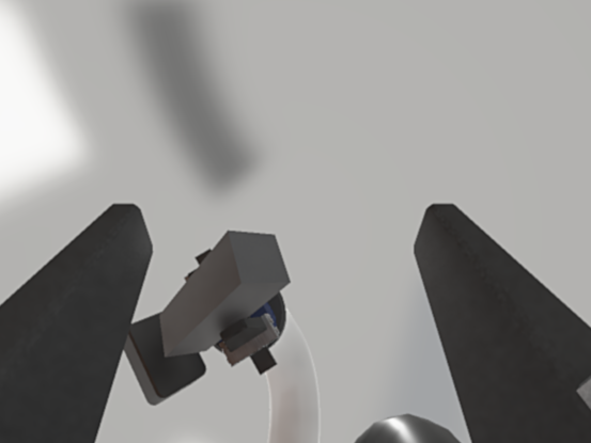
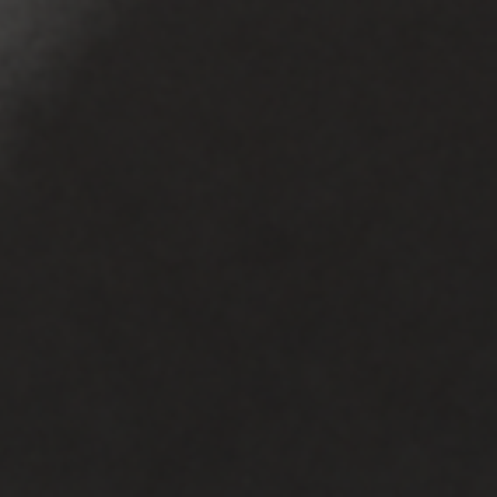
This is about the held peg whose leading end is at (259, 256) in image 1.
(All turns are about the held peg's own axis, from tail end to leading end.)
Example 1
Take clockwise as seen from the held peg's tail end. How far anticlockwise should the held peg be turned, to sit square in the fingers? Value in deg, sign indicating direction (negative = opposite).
-18
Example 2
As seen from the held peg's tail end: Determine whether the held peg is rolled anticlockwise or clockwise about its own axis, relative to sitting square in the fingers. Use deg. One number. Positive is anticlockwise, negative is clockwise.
18
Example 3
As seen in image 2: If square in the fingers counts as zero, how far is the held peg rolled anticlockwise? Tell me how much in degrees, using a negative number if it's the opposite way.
18
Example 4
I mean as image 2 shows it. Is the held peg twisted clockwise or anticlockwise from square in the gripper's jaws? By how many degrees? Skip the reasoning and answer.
18° anticlockwise
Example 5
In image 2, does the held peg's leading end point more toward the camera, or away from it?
Away
